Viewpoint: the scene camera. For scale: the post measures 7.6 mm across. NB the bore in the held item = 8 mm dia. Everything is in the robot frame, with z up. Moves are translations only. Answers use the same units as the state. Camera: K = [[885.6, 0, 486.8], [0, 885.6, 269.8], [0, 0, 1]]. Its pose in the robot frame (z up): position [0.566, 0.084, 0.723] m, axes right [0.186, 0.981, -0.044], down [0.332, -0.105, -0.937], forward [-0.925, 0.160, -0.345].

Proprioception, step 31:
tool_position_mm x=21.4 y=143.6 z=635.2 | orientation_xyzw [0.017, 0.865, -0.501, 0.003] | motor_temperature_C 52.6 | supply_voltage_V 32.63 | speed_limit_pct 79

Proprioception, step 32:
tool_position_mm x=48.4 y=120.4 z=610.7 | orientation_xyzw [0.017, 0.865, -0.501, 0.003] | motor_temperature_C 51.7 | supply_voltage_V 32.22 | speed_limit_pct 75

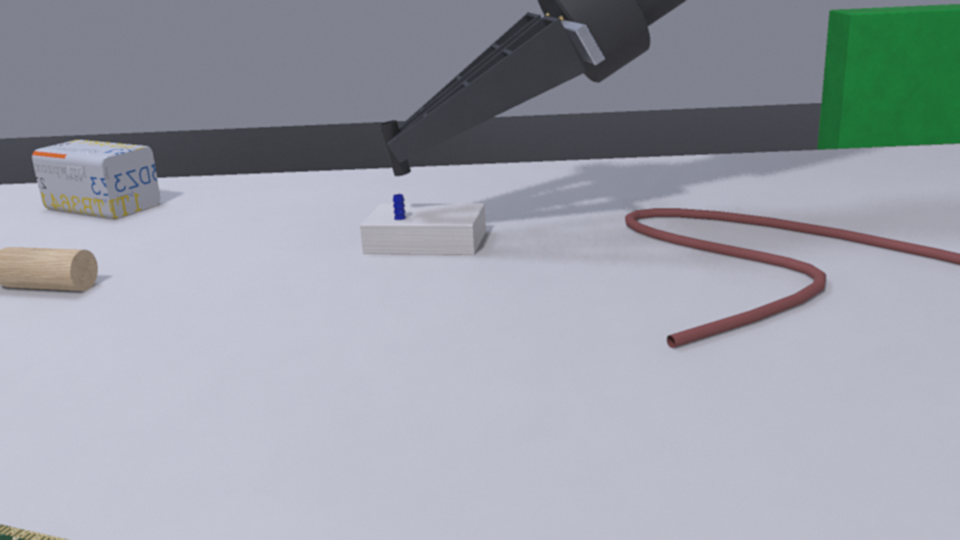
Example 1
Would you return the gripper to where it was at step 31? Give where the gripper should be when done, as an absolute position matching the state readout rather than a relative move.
x=21.4 y=143.6 z=635.2
